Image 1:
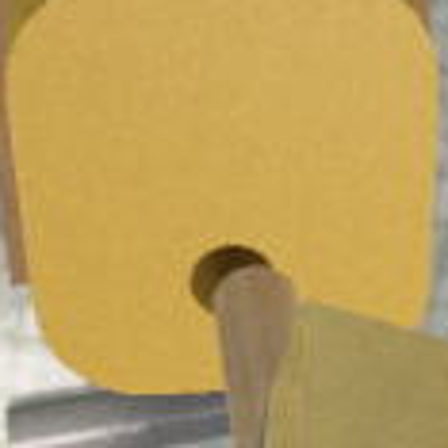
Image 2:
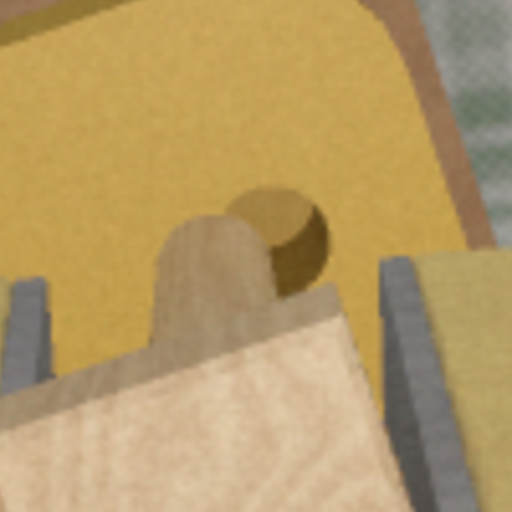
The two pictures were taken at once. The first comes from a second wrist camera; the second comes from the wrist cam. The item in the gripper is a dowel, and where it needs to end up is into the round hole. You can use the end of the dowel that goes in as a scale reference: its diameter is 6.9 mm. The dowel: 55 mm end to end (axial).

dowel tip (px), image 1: (255, 302)
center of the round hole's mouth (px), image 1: (232, 281)
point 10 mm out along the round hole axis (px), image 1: (243, 348)
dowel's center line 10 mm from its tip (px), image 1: (268, 373)
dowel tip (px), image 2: (214, 270)
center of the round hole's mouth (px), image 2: (272, 243)
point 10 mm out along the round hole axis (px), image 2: (278, 274)
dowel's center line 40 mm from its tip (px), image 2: (218, 452)
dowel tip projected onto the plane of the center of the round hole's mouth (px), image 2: (212, 244)
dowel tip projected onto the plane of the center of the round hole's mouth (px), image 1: (245, 244)
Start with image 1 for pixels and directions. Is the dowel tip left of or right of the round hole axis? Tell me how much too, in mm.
right, 2 mm
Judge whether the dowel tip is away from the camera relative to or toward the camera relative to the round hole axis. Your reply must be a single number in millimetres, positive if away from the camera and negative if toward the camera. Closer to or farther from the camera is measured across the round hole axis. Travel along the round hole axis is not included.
-3
